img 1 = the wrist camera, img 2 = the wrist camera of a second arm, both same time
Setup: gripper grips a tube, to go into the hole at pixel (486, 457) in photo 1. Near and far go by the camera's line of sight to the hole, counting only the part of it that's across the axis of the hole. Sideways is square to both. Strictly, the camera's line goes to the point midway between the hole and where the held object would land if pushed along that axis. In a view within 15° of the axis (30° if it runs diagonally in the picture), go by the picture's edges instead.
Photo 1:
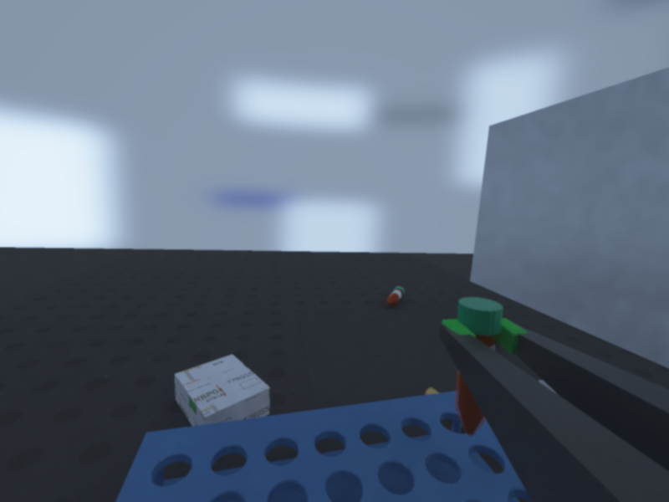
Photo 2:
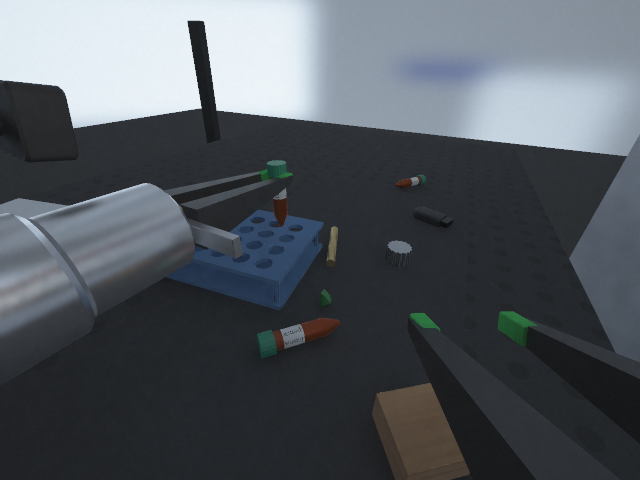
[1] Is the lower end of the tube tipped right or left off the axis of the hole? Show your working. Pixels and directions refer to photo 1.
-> Lower end at (469, 433)
50 mm back along its center line: (477, 332)
If it were straight, that would be at (483, 331)
The difference has a component of 5.1 px left
At about 2.61 px/mm, that's 5.1 / 2.61 = 2.0 mm
Its upper end leans asin(2.0 / 50) = 2° that way, so its lower end points right
Final answer: Right
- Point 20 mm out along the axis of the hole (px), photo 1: (492, 418)
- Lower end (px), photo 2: (281, 226)
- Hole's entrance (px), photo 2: (286, 238)
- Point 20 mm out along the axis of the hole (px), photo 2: (285, 220)
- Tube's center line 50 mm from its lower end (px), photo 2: (277, 177)
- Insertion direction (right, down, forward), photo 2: [-0.03, 0.85, 0.52]
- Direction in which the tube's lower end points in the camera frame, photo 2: [0.01, 0.87, 0.50]
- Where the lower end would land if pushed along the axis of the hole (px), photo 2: (282, 234)
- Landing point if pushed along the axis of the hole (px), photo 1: (467, 452)
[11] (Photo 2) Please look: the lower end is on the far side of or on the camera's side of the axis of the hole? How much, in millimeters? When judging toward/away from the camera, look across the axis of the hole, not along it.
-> Far side, 7.0 mm
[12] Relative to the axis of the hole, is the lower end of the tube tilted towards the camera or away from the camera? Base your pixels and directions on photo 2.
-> Towards
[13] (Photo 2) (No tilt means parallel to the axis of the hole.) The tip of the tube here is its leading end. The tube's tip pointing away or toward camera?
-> toward
